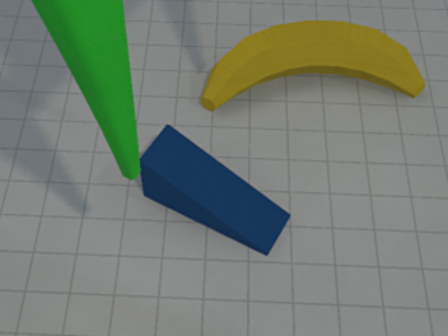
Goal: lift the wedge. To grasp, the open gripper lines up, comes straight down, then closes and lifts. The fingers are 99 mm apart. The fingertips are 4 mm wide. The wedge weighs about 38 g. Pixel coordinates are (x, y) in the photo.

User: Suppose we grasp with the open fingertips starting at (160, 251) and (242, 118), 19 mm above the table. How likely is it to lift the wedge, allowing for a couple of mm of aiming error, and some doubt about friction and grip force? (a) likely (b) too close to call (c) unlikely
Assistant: b
